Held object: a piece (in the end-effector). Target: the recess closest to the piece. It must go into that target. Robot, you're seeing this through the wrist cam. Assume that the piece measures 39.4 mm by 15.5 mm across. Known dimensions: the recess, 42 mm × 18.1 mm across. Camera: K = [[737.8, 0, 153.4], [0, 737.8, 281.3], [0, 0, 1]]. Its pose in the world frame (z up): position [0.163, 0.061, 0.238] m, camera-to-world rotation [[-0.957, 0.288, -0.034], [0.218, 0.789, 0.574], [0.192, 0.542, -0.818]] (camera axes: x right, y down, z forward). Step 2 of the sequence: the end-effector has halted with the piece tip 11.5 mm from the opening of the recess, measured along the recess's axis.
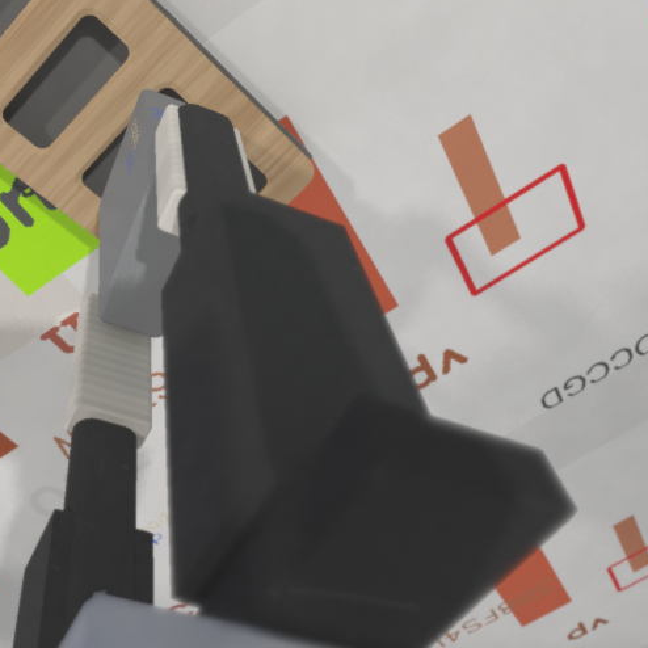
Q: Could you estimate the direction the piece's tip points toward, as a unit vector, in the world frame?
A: [-0.09, 0.19, -0.98]
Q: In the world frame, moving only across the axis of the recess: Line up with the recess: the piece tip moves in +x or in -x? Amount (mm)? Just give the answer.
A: -x, 0.3 mm
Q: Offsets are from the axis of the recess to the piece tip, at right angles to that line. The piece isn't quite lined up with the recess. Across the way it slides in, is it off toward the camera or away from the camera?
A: toward
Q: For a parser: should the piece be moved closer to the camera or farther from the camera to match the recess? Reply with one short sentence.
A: It should be moved farther from the camera.
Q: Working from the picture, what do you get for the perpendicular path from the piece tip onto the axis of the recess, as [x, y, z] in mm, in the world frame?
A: [-0.3, 2.6, 0.2]
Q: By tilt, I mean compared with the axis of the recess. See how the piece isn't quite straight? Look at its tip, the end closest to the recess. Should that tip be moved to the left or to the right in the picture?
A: Left
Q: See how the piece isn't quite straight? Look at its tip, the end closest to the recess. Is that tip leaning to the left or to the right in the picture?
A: Right
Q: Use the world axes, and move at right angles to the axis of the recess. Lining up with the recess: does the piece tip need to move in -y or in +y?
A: +y
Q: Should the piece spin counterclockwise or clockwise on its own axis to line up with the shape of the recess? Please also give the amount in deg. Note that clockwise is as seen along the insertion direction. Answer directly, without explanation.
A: clockwise, 22 degrees
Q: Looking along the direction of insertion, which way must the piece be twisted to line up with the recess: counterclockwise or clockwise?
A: clockwise
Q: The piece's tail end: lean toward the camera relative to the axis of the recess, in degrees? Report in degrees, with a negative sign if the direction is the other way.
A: 7
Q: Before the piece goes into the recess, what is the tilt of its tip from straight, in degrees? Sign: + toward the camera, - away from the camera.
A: -7°
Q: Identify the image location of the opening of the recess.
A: (141, 151)
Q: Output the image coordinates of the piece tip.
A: (143, 156)
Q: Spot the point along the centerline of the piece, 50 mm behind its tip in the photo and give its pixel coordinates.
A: (153, 209)
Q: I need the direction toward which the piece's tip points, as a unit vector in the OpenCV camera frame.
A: [-0.06, -0.41, 0.91]
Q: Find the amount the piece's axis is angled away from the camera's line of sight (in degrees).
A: 15 degrees
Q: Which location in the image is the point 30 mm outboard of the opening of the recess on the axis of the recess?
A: (154, 187)
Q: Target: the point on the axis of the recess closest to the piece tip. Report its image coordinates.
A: (146, 164)
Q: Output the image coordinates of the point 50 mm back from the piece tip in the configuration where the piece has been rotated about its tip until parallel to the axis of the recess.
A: (168, 229)
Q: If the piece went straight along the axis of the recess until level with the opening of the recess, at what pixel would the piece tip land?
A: (138, 144)
